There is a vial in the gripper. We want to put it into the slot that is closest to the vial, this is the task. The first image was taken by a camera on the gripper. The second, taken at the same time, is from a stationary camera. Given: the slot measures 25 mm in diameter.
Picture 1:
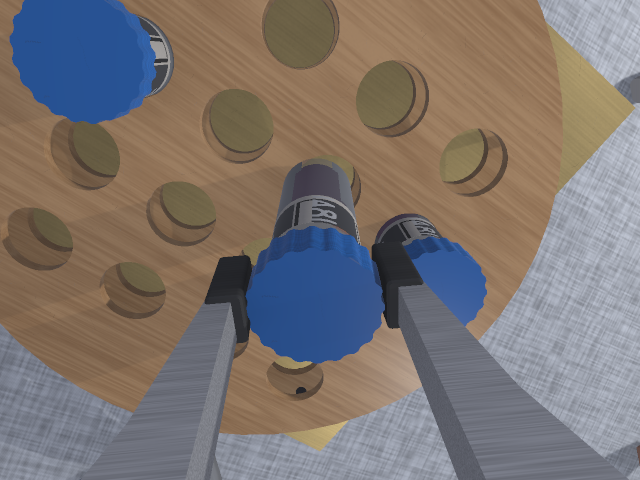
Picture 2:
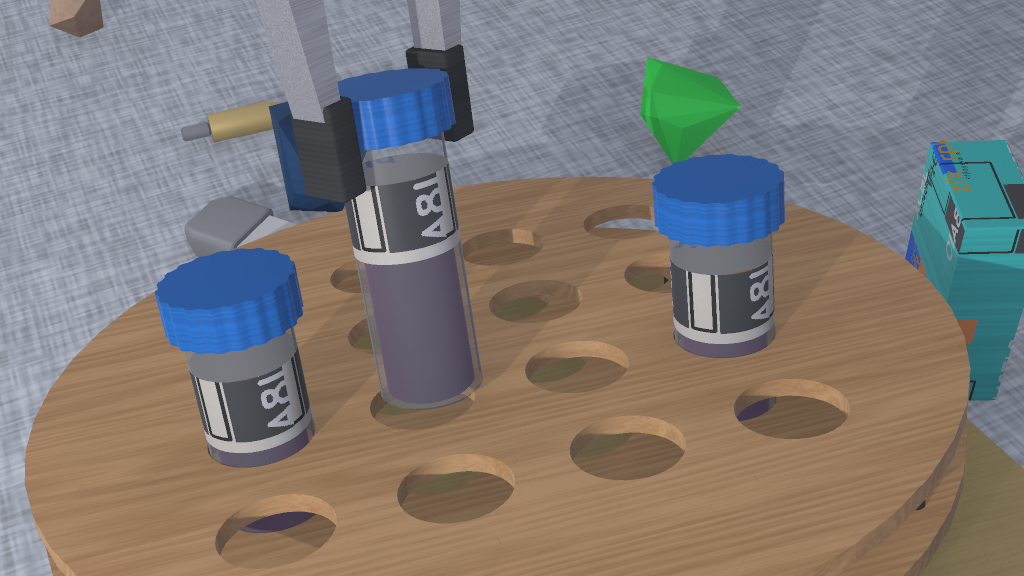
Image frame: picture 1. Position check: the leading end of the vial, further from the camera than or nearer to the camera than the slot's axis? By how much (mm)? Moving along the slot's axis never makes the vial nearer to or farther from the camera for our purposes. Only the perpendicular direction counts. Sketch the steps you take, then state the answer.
Picture 1: tip at (316, 190), slot at (326, 189)
Picture 2: tip at (432, 389), slot at (422, 400)
Let g be the gap along the axis, d the offset away from picture 1's camera, and s the offset to the right in picture 1
s ≈ -3.6 mm
In picture 1 it looks -0.5 mm out along the axis: 0.28 g + 0.96 d + 0.04 s = -0.5
In picture 2 it looks 2.3 mm out along the axis: 0.86 g + 0.3 d - 0.41 s = 2.3
Solving: g = 1.2 mm, d = -0.7 mm
Answer: nearer, 0.7 mm
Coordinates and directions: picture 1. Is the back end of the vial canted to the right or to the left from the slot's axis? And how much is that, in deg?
left, 4°
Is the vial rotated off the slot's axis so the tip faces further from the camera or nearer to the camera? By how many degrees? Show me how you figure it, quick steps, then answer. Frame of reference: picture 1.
Tip at (316, 190)
50 mm back along its center line: (315, 257)
If it were straight, that would be at (325, 243)
The difference has a component of 12.2 px further from the camera
At about 3.52 px/mm, that's 12.2 / 3.52 = 3.5 mm
Its back end leans asin(3.5 / 50) = 4° that way, so its tip points nearer to the camera
Answer: nearer, 4°
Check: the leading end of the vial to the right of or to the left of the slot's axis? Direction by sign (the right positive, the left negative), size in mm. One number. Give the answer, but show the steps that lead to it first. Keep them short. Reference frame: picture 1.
Tip at (316, 190), slot at (326, 189)
Gap along the axis ≈ 1.2 mm
Pushed straight in, it lands at (316, 189)
Its miss has a component of 10.1 px to the left
Scale that way ≈ 2.76 px/mm
Offset = 10.1 / 2.76 = 3.7 mm
Answer: -3.7
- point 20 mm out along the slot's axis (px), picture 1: (331, 206)
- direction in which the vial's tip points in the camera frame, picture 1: [0.00, -0.46, 0.89]
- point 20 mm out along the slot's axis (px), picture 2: (410, 326)
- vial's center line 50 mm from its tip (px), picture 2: (397, 188)
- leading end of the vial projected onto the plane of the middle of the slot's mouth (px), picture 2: (433, 393)
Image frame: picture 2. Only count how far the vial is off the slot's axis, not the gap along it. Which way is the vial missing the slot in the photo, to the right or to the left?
It's missing it to the right.
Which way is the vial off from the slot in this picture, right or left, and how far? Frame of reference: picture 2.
Right, 2.8 mm
